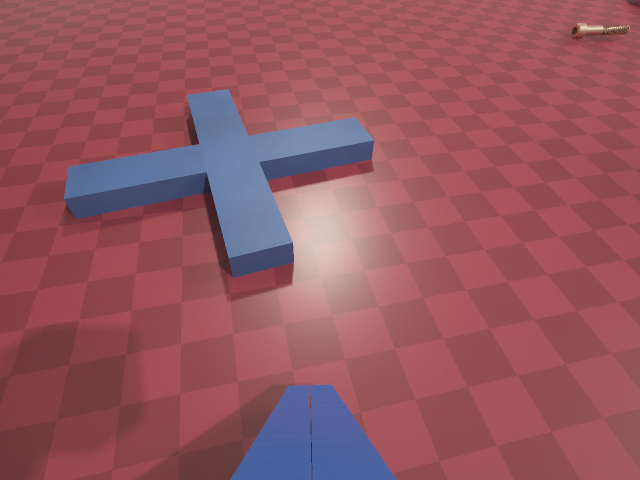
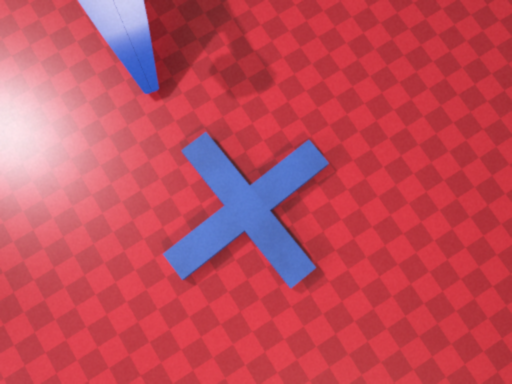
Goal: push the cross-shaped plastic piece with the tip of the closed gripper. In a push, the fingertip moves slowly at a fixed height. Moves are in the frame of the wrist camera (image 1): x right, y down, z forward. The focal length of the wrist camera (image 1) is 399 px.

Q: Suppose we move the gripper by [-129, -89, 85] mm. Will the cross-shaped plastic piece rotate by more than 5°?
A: Yes.

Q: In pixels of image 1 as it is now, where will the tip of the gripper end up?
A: [68, 164]

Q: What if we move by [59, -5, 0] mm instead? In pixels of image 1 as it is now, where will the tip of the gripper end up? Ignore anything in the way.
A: [499, 383]
